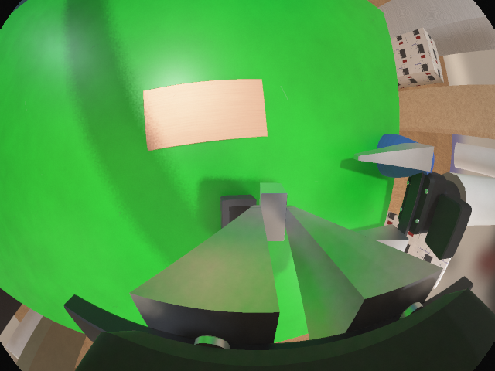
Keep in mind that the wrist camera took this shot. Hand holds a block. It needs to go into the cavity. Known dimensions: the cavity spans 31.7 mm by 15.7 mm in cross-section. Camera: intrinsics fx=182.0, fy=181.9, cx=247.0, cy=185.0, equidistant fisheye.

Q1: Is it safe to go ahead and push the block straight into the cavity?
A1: No. Swing the block's rear end 15° right, pivoting on its leading end. Shift the block 21.0 mm left and 19.1 mm down in the image. Then guide it straight in.
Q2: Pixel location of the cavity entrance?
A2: (239, 225)
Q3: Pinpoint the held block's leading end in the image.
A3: (269, 203)
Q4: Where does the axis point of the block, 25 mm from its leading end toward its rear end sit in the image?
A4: (273, 217)
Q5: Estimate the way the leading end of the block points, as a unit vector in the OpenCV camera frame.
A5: [0.04, -0.23, 0.97]
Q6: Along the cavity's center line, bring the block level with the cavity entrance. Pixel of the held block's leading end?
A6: (265, 200)
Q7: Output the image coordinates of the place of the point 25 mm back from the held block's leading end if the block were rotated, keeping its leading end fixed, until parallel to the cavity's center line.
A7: (283, 216)
